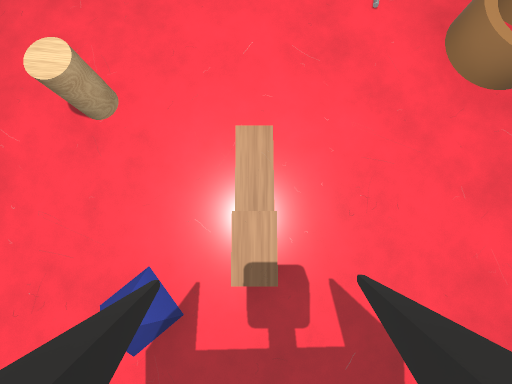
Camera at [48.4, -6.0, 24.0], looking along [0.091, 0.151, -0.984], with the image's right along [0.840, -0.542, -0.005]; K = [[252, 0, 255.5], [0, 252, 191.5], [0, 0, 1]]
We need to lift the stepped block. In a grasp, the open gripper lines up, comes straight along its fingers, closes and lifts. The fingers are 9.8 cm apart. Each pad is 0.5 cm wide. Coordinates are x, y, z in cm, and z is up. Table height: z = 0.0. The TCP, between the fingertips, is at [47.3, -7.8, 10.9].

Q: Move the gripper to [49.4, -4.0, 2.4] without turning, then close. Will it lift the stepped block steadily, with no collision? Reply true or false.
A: true
